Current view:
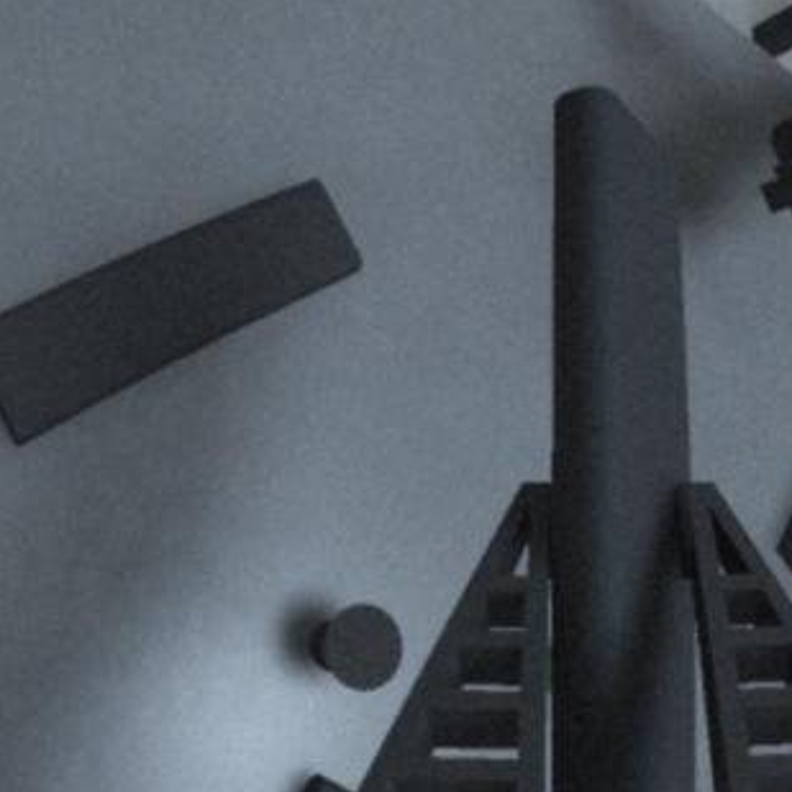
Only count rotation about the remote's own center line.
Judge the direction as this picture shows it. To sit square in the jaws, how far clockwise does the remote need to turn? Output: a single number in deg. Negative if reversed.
29
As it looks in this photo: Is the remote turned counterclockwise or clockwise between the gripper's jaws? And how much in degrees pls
counterclockwise, 29°
